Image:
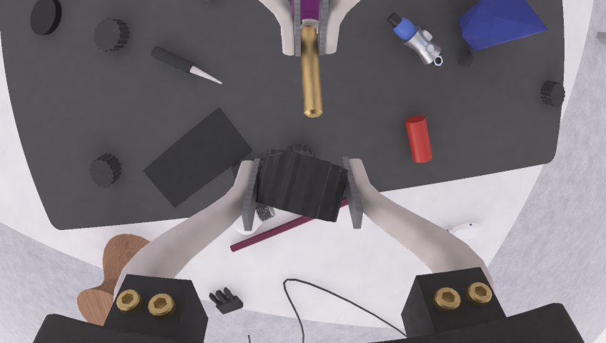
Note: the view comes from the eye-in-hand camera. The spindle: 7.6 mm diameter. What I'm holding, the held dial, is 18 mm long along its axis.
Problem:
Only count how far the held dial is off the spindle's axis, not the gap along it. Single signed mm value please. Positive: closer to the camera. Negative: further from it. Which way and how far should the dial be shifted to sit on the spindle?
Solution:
-8.8

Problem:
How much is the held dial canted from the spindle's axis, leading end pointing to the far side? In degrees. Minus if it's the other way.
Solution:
-1

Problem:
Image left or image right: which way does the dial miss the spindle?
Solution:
Image left

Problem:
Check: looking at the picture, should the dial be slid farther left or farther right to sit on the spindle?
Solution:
Farther right

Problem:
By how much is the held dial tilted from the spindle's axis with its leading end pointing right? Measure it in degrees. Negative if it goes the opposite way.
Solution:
18

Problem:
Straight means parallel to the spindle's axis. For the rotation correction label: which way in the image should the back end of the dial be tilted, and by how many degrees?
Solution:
Right, 18°
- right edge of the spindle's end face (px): (319,115)
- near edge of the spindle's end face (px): (313,113)
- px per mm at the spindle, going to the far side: 0.7
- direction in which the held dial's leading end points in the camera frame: [0.26, -0.96, 0.08]
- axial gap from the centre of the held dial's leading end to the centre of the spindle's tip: 19.9 mm
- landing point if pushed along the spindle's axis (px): (304,109)
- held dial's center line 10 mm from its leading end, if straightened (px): (309,189)
